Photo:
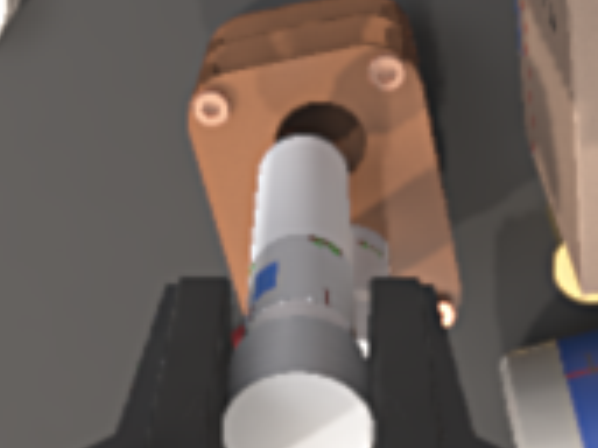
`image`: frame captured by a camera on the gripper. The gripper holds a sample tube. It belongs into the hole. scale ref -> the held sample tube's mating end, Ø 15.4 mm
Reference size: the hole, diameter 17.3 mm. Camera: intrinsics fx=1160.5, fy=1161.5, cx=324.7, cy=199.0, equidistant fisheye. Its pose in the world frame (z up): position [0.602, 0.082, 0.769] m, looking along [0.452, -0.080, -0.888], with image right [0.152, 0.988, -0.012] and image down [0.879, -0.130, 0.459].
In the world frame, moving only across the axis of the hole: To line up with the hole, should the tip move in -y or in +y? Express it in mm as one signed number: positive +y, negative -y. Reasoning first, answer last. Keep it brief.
Move right ≈ 2.8 mm, along [0.20, 0.98, 0.00]
Move away from the camera ≈ -0.5 mm, along [0.98, -0.20, 0.00]
y: 2.8 × 0.98 + -0.5 × -0.2 = 2.8 mm
Final answer: 2.8

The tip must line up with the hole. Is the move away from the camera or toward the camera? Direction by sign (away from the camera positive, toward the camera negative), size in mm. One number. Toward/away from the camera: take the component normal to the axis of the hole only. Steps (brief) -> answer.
Tip at x=303, y=173, hole at x=320, y=143
Gap along the axis ≈ 11.9 mm
Pushed straight in, it lands at x=305, y=145
Its miss has a component of 2.5 px away from the camera
Scale that way ≈ 4.9 px/mm
Offset = 2.5 / 4.9 = 0.5 mm
Final answer: -0.5

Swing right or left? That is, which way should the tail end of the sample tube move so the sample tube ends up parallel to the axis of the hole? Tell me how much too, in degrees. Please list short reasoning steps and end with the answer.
Tip at x=303, y=173
50 mm back along its center line: x=300, y=333
If it were straight, that would be at x=293, y=332
The difference has a component of 6.6 px right
At about 7.21 px/mm, that's 6.6 / 7.21 = 0.9 mm
Its tail end leans asin(0.9 / 50) = 1° that way, so its tip points left
Final answer: left, 1°

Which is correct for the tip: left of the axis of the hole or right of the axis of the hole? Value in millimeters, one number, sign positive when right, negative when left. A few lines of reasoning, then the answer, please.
Tip at x=303, y=173, hole at x=320, y=143
Gap along the axis ≈ 11.9 mm
Pushed straight in, it lands at x=305, y=145
Its miss has a component of 14.9 px left
Scale that way ≈ 5.39 px/mm
Offset = 14.9 / 5.39 = 2.8 mm
Final answer: -2.8

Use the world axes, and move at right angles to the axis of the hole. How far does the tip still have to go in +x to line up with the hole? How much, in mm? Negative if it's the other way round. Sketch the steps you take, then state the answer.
Move right ≈ 2.8 mm, along [0.20, 0.98, 0.00]
Move away from the camera ≈ -0.5 mm, along [0.98, -0.20, 0.00]
x: 2.8 × 0.2 + -0.5 × 0.98 = 0.1 mm
Final answer: 0.1

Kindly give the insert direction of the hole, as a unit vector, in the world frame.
[0.00, 0.00, -1.00]

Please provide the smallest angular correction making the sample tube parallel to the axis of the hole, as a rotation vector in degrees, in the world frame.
[1, 0, 0]

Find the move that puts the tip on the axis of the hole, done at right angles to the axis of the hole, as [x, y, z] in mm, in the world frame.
[0.1, 2.8, 0.0]

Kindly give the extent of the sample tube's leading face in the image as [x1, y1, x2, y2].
[264, 138, 342, 208]

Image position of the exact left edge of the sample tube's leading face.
x=264, y=172

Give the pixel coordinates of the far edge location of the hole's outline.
x=318, y=185

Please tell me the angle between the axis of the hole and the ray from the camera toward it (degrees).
25°

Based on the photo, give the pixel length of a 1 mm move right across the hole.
5.4

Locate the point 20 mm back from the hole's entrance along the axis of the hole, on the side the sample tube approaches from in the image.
x=318, y=192

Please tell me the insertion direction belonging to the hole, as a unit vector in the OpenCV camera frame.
[0.01, -0.46, 0.89]

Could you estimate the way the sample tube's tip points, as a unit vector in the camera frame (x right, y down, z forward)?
[-0.01, -0.46, 0.89]

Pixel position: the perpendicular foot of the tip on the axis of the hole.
x=319, y=172
